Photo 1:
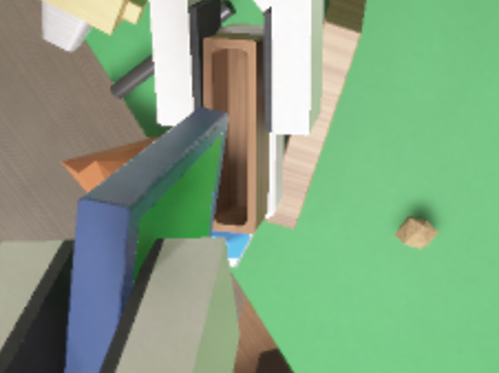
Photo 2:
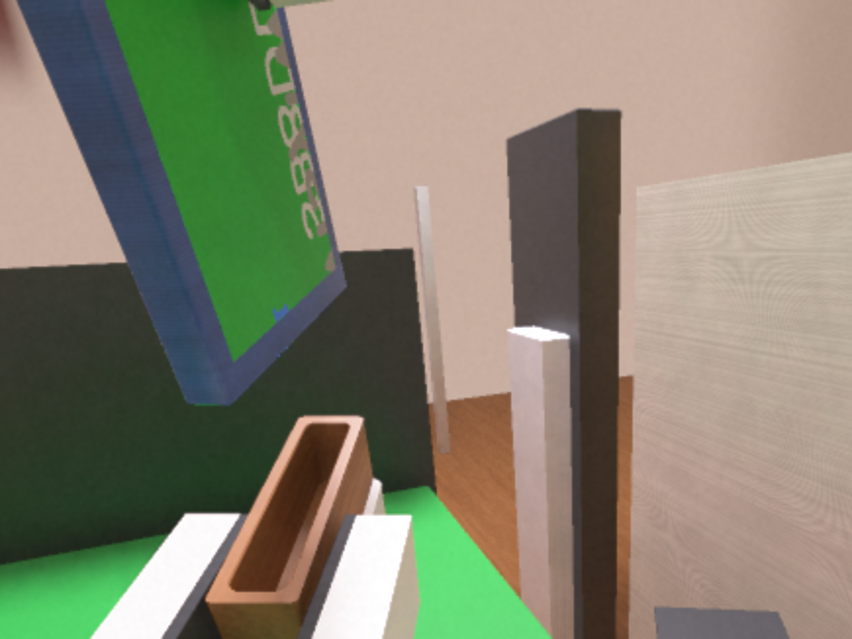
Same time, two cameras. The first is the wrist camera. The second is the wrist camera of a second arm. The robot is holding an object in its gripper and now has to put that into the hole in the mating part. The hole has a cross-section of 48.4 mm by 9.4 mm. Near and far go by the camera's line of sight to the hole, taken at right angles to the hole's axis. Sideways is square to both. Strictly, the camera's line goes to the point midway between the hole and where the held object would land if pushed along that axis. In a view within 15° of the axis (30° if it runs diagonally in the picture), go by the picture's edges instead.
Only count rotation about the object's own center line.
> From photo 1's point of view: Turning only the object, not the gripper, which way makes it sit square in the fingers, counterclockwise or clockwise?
Counterclockwise
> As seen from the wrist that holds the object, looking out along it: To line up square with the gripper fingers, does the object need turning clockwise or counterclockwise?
Counterclockwise
